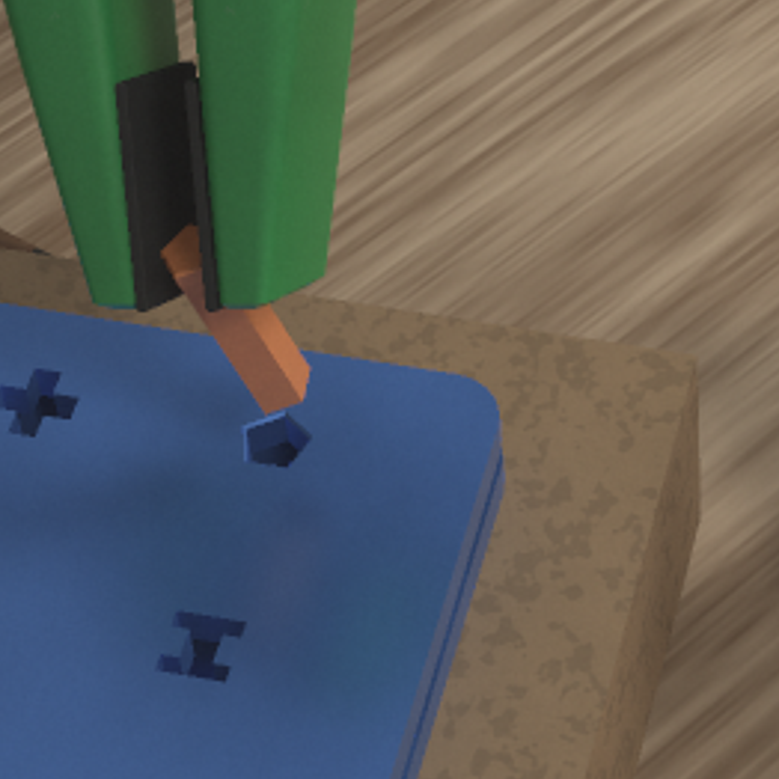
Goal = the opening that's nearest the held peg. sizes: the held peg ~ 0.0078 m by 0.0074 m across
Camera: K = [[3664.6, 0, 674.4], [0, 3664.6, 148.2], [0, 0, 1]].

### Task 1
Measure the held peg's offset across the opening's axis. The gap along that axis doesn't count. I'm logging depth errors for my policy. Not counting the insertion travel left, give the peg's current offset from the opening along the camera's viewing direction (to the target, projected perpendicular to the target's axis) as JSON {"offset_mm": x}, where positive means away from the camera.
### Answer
{"offset_mm": -2.1}
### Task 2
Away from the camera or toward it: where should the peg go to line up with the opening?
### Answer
Away from it
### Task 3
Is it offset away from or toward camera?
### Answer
Toward
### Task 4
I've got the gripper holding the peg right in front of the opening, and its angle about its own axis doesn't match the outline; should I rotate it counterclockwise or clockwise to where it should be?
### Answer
Rotate it 22° clockwise.
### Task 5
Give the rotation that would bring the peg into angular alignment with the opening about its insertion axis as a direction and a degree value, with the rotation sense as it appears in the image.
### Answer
clockwise 22 deg
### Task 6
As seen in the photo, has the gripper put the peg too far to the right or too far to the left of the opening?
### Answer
It has put it too far to the right.
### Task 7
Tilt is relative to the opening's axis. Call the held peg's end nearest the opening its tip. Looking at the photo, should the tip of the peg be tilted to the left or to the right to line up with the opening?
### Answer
To the left.
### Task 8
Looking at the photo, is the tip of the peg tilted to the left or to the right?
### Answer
To the right.
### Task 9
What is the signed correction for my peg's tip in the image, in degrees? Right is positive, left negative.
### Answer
-16°
